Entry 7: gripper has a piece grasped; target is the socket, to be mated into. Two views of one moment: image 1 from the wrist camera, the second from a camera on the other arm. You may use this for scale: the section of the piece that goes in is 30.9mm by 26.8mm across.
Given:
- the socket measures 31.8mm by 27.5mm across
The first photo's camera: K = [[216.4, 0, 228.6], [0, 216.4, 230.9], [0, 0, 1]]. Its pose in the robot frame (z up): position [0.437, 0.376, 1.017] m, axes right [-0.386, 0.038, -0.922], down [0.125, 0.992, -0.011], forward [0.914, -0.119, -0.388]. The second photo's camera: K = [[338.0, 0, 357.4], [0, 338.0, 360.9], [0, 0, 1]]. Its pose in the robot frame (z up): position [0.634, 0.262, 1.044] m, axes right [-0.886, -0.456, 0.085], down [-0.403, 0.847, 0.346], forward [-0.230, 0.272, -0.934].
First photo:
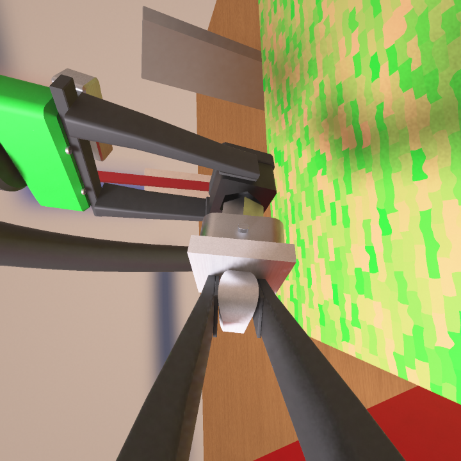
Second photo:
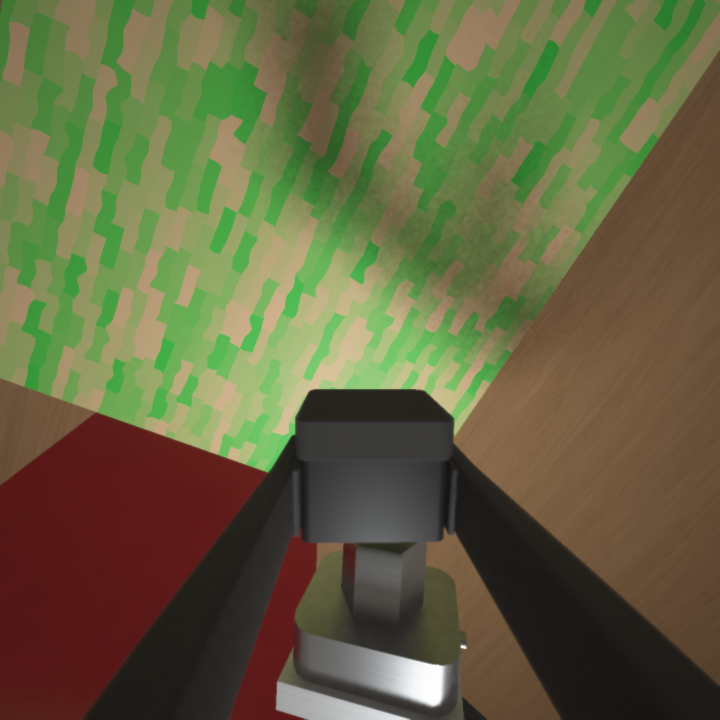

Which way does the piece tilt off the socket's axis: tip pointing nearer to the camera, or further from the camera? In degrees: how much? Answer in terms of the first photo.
Nearer, 1.0 degrees
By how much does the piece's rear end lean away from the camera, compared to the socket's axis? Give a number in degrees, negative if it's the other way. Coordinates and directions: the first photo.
1.0
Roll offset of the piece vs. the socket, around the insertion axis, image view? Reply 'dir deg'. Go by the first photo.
ccw 14.6
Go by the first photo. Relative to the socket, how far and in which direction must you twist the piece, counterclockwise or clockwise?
Twist it 14.6° clockwise.
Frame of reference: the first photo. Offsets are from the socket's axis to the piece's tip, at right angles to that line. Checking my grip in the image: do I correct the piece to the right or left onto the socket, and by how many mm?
Left, 1.9 mm
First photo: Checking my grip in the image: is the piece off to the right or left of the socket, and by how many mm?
Right, 1.9 mm
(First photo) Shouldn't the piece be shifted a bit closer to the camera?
No
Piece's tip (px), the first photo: (242, 210)
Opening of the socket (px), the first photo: (239, 206)
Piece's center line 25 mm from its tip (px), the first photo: (240, 241)
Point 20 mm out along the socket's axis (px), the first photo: (240, 227)
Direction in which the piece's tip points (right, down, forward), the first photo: [0.09, -0.83, 0.55]
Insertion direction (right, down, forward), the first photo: [0.01, -0.82, 0.57]
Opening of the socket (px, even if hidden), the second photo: (369, 506)
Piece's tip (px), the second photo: (384, 529)
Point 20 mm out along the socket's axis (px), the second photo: (368, 556)
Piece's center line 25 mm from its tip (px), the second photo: (381, 594)
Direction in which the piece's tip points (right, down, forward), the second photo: [0.05, -1.00, -0.06]
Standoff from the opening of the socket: 9.3 mm
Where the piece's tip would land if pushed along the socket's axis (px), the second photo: (385, 506)
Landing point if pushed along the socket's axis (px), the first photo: (242, 200)
